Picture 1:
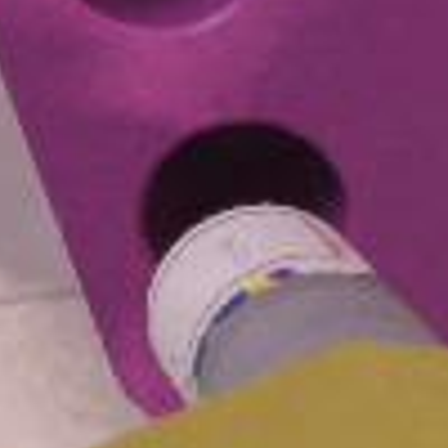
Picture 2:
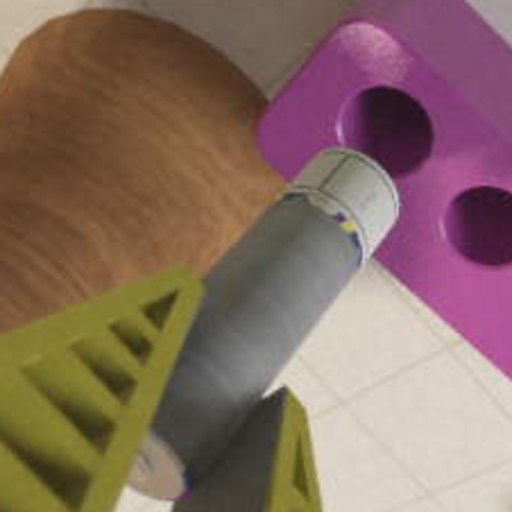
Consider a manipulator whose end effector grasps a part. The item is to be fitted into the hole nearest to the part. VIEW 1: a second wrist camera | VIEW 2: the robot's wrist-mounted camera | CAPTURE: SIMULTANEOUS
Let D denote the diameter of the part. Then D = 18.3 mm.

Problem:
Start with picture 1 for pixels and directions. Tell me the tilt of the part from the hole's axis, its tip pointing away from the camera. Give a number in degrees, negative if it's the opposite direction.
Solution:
-1.3
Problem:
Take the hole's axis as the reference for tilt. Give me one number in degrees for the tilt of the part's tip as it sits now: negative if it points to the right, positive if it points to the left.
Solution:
+12.3°
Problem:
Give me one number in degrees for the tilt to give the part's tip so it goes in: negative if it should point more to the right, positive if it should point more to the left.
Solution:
-12.3°
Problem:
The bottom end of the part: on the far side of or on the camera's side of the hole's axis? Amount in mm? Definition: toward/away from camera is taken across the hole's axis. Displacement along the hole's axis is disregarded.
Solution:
Camera's side, 1.0 mm
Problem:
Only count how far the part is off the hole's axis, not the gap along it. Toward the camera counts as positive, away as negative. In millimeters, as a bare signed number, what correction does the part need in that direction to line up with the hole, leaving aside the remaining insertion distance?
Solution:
-1.0
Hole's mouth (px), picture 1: [249, 220]
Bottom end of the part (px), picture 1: [257, 306]
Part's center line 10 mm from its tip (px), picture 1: [292, 349]
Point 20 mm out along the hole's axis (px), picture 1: [262, 298]
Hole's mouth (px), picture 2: [385, 132]
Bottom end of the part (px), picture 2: [353, 191]
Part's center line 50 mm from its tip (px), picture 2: [194, 381]
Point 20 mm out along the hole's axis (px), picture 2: [354, 179]
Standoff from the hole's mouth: 23.8 mm
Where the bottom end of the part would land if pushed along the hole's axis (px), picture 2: [390, 135]
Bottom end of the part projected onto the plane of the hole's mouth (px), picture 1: [241, 212]
